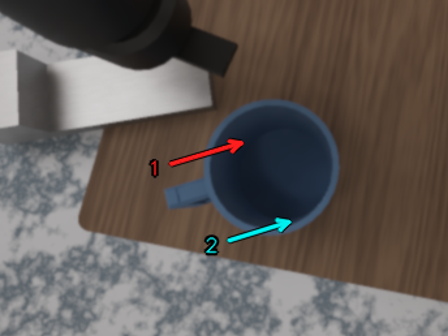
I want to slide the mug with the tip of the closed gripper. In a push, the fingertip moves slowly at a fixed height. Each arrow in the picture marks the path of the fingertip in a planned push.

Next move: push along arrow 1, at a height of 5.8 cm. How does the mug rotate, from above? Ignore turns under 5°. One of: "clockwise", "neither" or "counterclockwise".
clockwise
